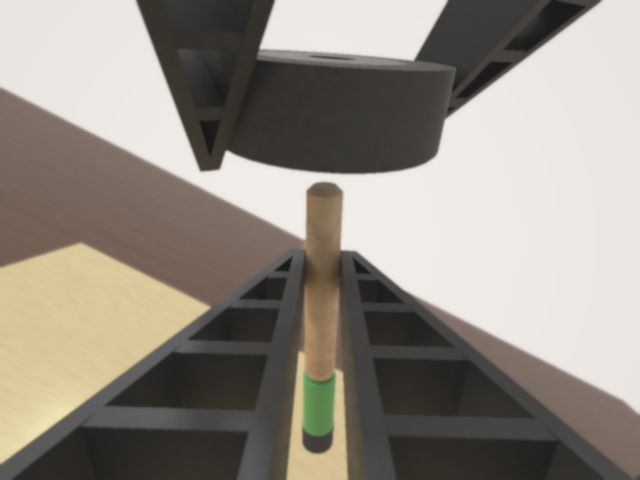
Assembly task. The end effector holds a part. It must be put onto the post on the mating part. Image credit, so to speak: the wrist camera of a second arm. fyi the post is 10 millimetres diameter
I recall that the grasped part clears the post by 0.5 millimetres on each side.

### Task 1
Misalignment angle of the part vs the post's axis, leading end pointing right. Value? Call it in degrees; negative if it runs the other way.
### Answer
-2

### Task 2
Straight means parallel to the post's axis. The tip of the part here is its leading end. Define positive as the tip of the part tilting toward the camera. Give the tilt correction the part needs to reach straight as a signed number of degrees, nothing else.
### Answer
3

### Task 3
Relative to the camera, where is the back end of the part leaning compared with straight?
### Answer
Toward the camera

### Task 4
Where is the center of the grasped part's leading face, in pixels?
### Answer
[326, 139]

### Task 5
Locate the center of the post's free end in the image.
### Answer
[325, 185]

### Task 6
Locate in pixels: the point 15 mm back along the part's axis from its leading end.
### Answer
[330, 74]

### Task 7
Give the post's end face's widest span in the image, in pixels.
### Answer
25 px

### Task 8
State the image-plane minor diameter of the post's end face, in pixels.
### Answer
7 px

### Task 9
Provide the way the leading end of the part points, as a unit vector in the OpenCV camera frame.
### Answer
[-0.06, 0.88, 0.47]

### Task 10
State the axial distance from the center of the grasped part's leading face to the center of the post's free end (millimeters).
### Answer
11.7 mm

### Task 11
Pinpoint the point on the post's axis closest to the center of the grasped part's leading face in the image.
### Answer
[326, 139]

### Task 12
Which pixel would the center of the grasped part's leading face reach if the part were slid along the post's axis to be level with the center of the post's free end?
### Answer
[324, 184]
